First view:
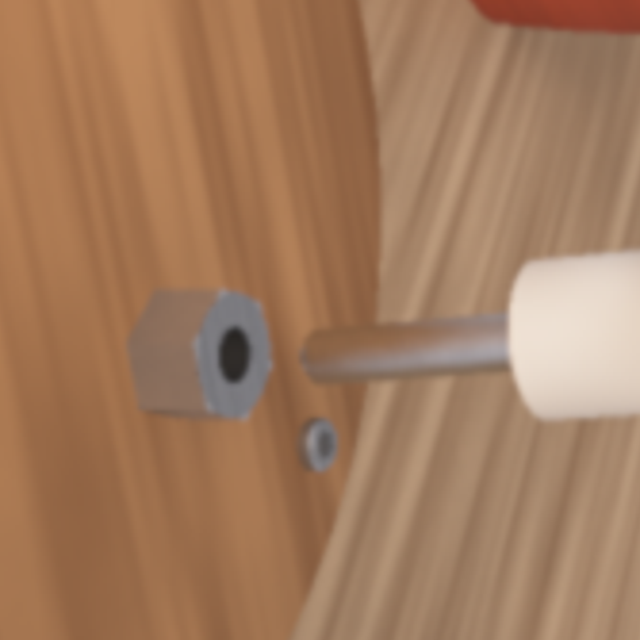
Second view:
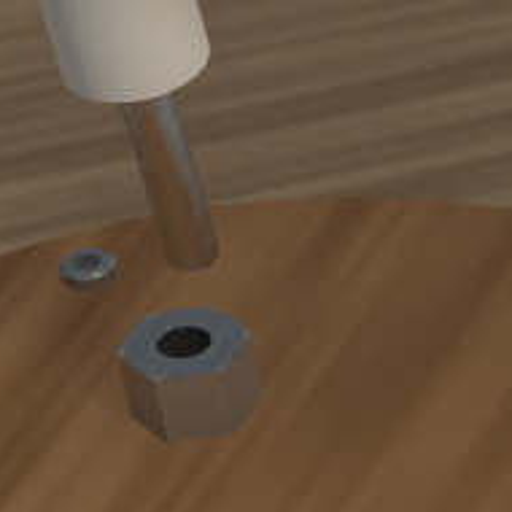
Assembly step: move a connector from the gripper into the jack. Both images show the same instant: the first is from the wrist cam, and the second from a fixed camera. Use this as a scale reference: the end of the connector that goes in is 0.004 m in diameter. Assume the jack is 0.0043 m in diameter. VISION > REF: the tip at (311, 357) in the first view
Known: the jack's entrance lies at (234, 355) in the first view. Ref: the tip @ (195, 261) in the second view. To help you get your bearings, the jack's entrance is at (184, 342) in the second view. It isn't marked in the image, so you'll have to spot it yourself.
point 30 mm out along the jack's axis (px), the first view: (603, 357)
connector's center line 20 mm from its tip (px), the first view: (569, 337)
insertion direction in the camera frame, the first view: [-0.89, 0.05, 0.44]
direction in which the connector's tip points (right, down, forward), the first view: [-0.90, 0.12, 0.41]
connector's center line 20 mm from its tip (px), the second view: (129, 37)
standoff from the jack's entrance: 8.8 mm
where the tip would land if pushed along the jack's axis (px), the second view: (213, 355)
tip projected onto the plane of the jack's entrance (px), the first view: (209, 357)
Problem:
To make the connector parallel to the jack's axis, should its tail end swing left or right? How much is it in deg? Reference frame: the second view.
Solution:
right, 4°
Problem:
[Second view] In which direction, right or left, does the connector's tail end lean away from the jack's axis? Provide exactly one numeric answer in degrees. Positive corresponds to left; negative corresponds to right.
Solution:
4
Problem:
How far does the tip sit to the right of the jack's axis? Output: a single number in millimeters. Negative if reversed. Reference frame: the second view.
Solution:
2.0
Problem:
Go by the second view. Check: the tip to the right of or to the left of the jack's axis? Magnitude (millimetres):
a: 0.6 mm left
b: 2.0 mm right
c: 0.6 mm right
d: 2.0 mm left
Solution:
b
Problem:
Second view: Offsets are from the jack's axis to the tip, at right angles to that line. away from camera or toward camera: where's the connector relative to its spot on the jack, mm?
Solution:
toward camera, 2.4 mm
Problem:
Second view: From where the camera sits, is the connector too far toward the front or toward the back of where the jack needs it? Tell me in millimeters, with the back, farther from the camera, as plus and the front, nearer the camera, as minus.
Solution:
-2.4 mm
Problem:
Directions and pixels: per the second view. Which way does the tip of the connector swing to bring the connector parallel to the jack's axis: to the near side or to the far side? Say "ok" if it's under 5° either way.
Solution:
ok
